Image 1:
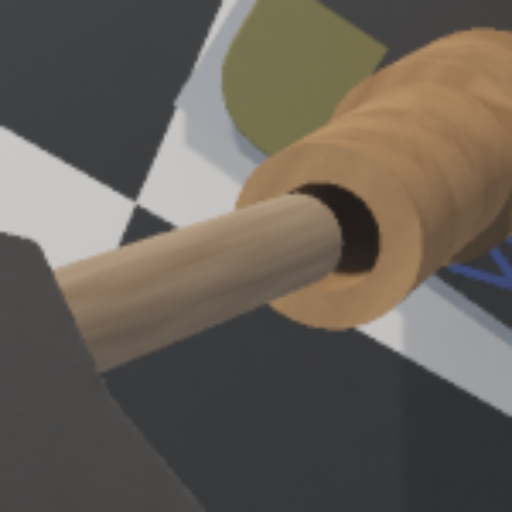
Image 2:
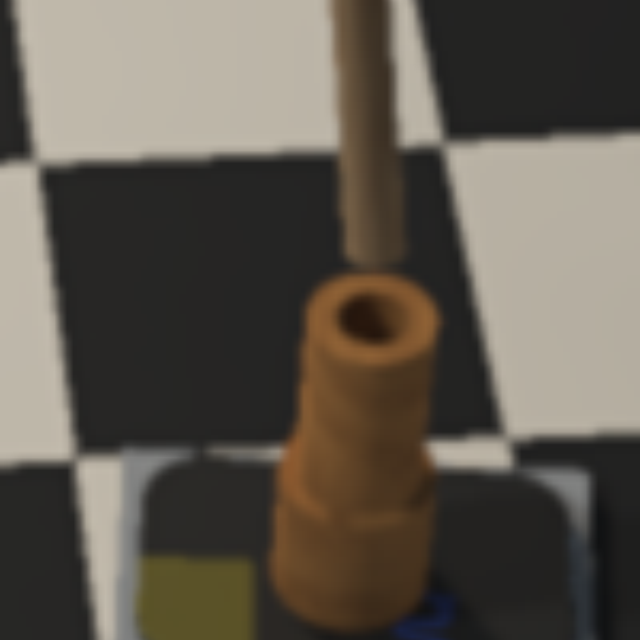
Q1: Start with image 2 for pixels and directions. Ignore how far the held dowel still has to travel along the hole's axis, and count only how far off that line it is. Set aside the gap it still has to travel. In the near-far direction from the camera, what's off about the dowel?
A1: It's too far from the camera.
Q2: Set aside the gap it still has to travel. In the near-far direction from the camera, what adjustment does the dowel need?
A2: Move it nearer the camera.
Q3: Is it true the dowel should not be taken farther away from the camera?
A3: Yes
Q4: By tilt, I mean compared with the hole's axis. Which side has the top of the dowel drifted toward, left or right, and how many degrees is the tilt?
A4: Left, 6°
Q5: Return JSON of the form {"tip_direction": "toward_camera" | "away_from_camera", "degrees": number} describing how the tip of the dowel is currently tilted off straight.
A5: {"tip_direction": "toward_camera", "degrees": 2}
